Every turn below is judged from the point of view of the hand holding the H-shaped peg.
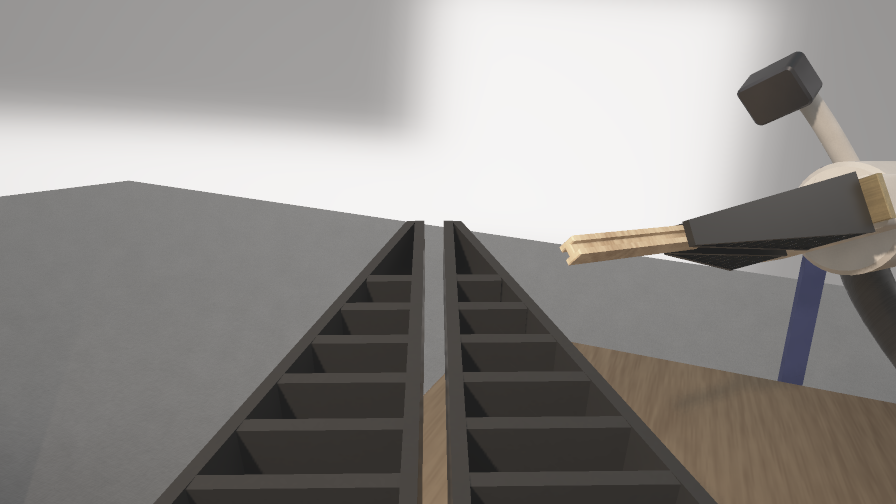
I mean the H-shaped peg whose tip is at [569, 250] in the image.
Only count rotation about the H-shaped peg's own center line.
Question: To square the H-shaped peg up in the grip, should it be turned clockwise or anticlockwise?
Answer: anticlockwise
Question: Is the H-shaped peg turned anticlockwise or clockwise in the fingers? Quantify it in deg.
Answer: 17 degrees clockwise
